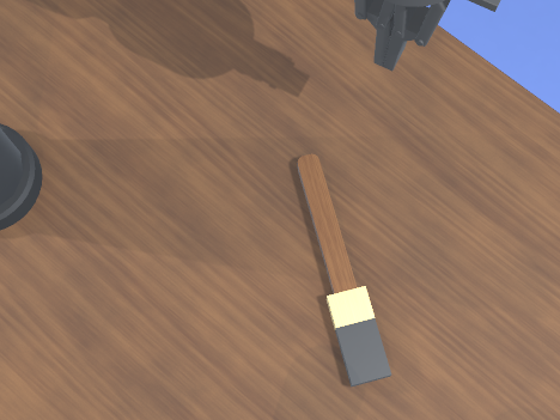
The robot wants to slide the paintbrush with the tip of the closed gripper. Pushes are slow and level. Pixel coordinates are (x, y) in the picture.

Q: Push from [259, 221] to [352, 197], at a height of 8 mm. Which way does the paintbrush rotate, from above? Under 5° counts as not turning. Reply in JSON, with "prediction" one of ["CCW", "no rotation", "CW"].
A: {"prediction": "CW"}
